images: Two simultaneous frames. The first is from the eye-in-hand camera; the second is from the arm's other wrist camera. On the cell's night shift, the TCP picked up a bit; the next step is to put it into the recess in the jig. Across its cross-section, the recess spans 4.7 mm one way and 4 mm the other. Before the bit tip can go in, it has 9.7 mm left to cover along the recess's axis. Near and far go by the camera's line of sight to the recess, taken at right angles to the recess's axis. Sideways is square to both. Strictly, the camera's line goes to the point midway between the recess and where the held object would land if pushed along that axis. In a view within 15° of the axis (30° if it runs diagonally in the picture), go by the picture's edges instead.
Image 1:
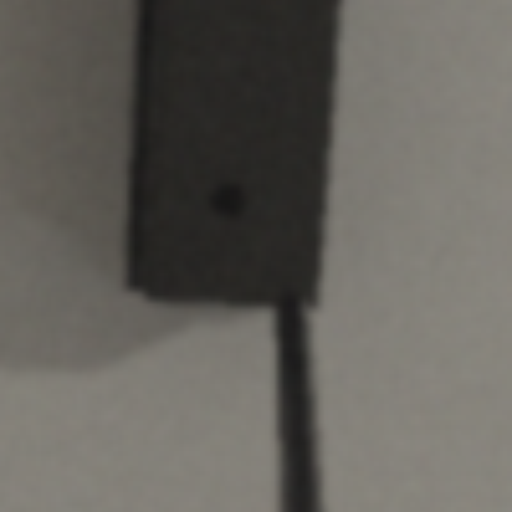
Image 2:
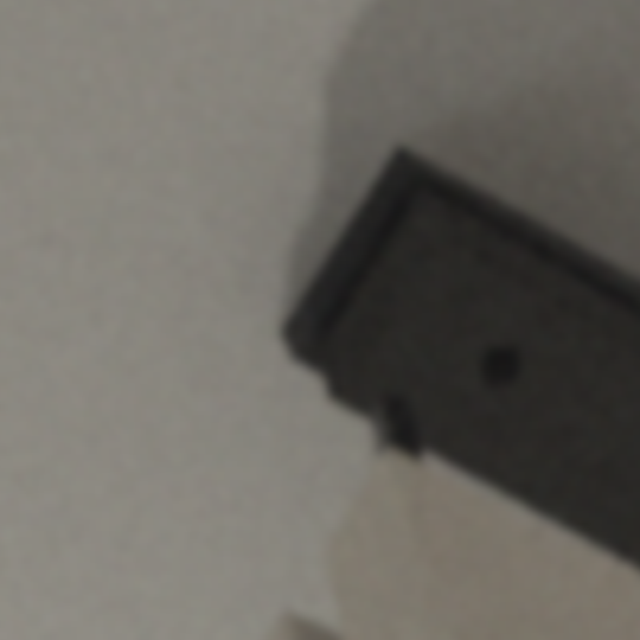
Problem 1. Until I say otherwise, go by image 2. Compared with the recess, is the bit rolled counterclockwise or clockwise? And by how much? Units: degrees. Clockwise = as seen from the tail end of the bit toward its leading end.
Can't tell exactly from this view: probably between 22° clockwise and 13° counterclockwise. A closer look or another angle would help.
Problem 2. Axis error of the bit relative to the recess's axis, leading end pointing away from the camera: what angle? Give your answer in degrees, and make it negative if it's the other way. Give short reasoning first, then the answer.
If it were straight, the bit would be seen about 24° from end-on
It's seen about 13° from end-on
Its tail end leans 24 - 13 = 11° closer to the camera, so its leading end points farther from the camera
So: 11
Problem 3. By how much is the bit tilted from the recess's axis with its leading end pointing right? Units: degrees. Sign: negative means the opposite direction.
1
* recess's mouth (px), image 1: x=227, y=201
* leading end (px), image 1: x=292, y=307
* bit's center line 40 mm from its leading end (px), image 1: x=300, y=487
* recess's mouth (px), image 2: x=501, y=365
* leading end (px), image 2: x=392, y=413
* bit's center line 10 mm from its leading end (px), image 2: x=396, y=437
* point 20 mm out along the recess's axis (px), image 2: x=541, y=445
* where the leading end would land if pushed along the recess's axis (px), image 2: x=379, y=375
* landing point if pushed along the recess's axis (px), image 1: x=281, y=287
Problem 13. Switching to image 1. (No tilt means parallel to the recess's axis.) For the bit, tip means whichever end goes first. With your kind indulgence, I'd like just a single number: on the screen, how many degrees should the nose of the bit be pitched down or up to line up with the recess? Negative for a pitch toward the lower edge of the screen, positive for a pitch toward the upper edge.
-10°
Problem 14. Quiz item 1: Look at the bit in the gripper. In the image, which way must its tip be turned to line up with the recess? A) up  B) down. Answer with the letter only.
B
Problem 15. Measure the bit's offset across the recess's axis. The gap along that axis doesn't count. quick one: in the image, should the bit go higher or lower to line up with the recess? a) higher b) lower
a
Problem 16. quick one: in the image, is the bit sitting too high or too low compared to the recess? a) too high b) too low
b
